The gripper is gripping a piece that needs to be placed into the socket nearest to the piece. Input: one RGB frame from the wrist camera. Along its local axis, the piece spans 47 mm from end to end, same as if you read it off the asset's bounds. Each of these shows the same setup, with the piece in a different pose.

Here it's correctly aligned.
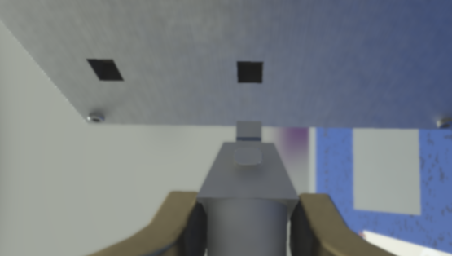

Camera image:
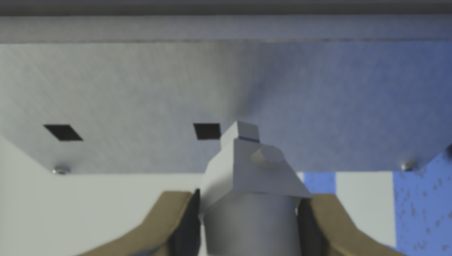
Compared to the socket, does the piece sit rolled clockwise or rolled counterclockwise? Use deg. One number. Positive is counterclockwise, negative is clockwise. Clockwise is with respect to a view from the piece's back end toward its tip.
-31

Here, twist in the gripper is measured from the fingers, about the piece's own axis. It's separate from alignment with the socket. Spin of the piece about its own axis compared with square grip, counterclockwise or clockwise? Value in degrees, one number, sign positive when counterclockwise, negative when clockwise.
-31

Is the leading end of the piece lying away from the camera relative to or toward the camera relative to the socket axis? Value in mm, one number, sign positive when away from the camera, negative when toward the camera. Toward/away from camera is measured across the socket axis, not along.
-5.3

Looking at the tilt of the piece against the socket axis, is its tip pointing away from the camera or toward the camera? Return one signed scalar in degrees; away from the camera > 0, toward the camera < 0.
3

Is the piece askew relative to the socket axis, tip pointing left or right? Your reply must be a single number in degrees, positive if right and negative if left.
-5

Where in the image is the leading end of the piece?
(238, 130)

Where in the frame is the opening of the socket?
(208, 131)

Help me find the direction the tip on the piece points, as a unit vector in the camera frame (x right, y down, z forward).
[-0.11, -0.90, 0.42]
